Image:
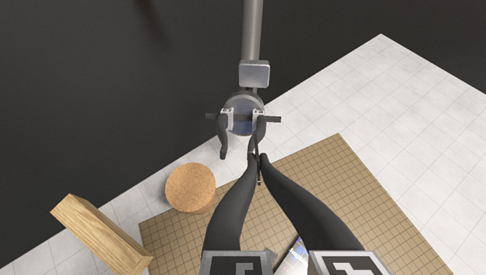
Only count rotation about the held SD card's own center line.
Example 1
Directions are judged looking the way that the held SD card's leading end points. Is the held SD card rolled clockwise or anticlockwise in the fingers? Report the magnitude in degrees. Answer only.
5 degrees anticlockwise
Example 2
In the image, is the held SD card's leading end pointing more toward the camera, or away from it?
away
